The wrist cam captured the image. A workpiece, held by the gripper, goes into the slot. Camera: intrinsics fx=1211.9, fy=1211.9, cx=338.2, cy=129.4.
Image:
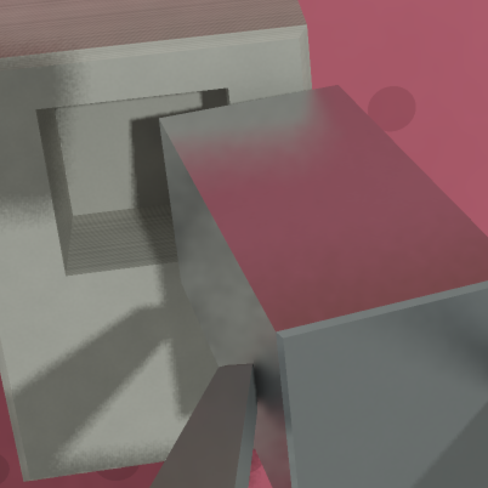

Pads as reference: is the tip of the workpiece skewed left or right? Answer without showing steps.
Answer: left
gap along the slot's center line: 4 mm
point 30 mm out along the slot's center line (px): x=144, y=255
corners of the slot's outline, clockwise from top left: x=35, y=109, x=228, y=87, x=246, y=253, x=65, y=276
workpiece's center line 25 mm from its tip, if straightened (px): x=269, y=241
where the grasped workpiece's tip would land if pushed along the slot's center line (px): x=256, y=173
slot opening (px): x=145, y=184
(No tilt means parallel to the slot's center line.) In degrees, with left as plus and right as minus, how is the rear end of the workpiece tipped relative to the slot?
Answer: -11°
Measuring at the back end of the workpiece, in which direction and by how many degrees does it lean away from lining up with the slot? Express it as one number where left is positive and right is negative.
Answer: -11°
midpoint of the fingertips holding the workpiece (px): x=386, y=374
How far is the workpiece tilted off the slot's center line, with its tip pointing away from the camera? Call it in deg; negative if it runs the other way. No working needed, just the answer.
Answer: 1
